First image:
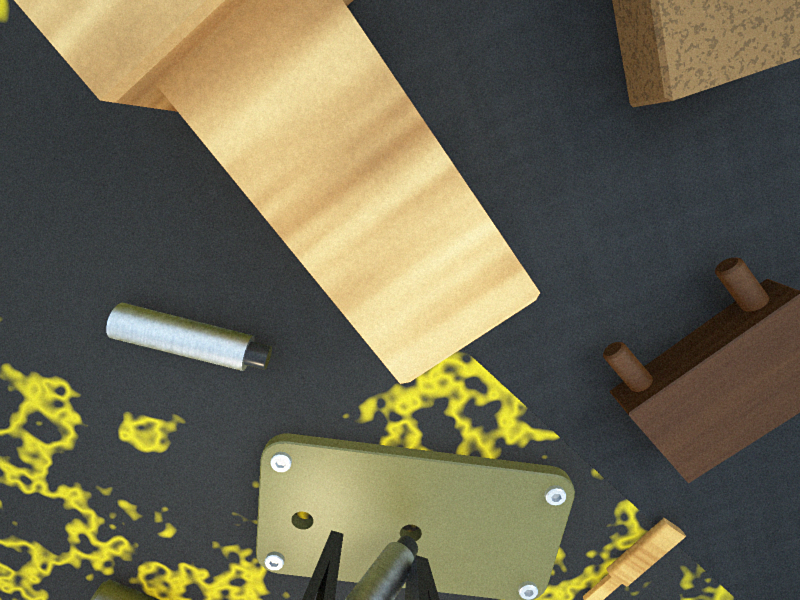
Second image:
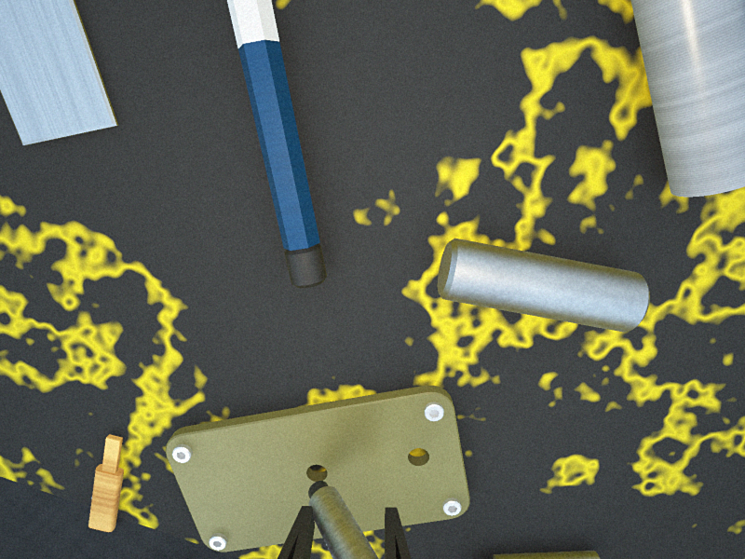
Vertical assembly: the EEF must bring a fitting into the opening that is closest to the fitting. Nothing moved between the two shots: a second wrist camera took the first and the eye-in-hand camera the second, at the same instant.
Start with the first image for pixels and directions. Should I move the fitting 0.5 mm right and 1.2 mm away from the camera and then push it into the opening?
Not yet. Swing the fitting's tail end 27.2° right and 5.5° away from the camera, pivoting on its tip. Then make that move, and guide it straight in.
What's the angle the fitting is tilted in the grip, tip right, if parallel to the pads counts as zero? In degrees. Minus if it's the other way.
27.3
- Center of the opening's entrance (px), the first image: (410, 533)
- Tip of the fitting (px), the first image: (408, 545)
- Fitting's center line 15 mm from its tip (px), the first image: (378, 587)
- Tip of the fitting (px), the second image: (317, 489)
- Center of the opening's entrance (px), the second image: (316, 473)
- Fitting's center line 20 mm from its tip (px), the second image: (347, 543)
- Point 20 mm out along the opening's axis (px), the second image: (305, 534)
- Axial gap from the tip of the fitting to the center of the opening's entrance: 5.1 mm
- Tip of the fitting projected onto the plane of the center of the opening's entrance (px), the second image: (320, 476)
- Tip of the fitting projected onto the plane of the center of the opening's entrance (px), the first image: (408, 529)
